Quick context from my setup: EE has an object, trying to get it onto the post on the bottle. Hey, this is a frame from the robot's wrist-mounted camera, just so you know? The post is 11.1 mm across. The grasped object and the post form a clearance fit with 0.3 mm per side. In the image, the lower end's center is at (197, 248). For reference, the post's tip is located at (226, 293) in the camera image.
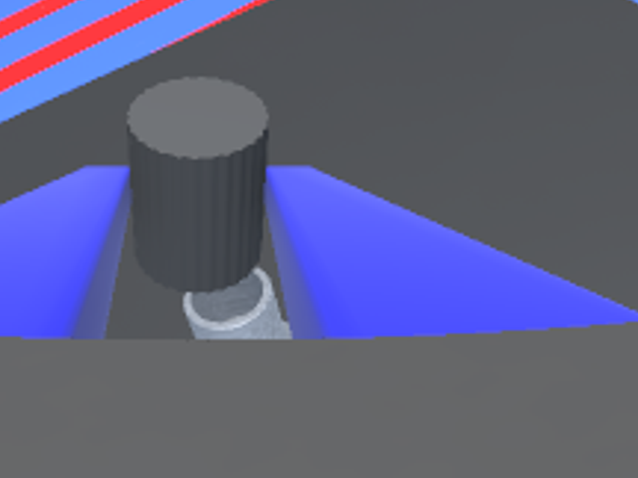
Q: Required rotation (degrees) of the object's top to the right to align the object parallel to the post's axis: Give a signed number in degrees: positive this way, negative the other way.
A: -14
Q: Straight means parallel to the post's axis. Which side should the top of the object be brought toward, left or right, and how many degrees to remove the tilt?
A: Left, 14°
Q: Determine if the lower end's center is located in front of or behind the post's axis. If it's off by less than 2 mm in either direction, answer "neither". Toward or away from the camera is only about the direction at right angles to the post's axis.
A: Behind
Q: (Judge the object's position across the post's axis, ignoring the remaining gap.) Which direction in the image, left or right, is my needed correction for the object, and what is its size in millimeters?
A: Right, 1.5 mm
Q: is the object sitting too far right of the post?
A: no
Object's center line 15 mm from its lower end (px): (197, 153)
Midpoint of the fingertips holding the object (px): (197, 182)
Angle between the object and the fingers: 66 degrees
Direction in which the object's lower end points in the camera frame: [0.00, 0.83, 0.56]
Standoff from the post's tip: 3.0 mm
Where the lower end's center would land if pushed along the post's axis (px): (203, 264)
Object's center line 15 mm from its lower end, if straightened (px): (165, 157)
